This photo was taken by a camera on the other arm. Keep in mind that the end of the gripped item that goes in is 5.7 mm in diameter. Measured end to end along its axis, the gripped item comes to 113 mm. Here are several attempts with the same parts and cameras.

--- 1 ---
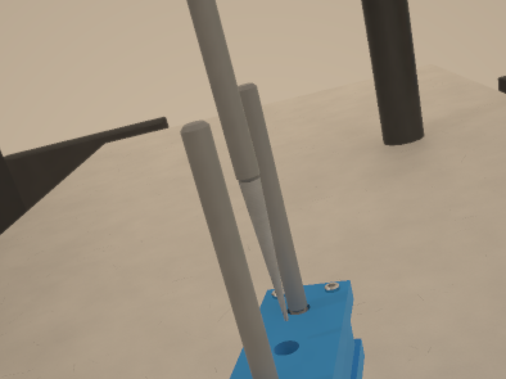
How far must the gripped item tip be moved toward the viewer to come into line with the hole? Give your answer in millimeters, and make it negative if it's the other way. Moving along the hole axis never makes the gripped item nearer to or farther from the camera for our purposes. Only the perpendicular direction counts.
+2
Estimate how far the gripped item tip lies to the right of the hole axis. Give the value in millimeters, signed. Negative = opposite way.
+2

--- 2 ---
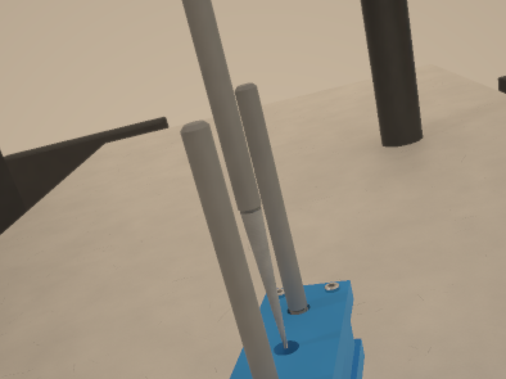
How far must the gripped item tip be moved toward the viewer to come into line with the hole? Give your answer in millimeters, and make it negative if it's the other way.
0
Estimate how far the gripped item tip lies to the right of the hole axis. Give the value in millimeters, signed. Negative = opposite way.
0
